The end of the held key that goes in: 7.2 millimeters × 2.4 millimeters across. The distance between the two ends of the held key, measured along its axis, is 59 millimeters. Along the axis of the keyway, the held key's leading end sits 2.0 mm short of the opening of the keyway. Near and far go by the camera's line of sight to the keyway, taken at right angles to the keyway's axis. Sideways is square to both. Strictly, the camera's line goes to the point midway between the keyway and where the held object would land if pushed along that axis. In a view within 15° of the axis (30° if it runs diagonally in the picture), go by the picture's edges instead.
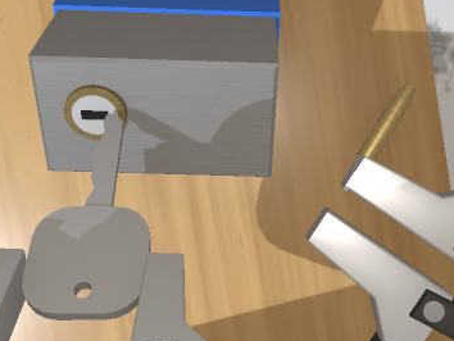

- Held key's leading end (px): x=112, y=116
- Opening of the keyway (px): x=95, y=115
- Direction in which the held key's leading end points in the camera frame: [-0.02, -0.76, 0.65]
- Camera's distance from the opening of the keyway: 18.7 cm
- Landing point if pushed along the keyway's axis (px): x=113, y=112
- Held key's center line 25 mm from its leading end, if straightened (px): x=93, y=169
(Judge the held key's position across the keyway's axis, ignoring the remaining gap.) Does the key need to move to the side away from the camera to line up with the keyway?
Yes
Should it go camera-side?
No.
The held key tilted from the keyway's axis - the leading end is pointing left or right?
Left
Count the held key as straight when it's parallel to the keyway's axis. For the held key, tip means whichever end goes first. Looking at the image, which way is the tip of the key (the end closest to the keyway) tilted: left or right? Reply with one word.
left
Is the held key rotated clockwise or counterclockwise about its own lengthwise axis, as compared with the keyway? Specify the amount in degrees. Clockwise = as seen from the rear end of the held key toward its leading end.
0 deg
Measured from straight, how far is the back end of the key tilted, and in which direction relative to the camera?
15°, away from the camera
